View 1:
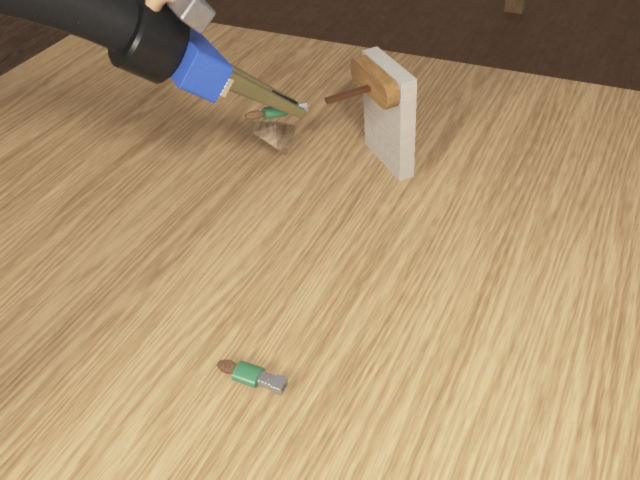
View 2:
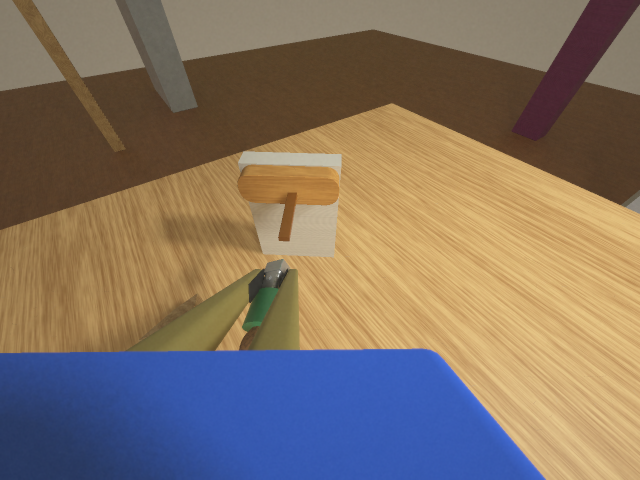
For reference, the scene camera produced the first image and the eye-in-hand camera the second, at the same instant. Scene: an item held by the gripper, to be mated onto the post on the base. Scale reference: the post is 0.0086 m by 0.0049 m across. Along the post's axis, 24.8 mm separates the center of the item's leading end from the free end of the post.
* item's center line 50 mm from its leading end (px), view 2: (257,330)
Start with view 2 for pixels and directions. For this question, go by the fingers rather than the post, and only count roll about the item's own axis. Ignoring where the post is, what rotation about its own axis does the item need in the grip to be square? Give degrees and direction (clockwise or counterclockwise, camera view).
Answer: 25° clockwise
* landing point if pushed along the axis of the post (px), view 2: (283,239)
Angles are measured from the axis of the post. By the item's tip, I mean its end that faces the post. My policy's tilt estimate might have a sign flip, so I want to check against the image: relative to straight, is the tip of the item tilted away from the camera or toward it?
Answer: The tip is tilted away from the camera.
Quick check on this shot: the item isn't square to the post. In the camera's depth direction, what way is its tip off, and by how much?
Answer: Away from the camera, 5°
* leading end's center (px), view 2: (278,265)
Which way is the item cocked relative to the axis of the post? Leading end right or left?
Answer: right
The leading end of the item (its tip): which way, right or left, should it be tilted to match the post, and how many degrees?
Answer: Left, 6°
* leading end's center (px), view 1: (306,107)
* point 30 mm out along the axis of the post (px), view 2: (277,271)
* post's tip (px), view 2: (283,239)
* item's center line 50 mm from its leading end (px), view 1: (262,113)
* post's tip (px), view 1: (326,101)
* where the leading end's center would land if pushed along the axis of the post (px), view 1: (326,100)
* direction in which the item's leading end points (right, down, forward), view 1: [0.94, -0.20, 0.26]
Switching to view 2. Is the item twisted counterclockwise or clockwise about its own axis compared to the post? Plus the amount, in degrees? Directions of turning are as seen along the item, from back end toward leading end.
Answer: counterclockwise, 26 degrees
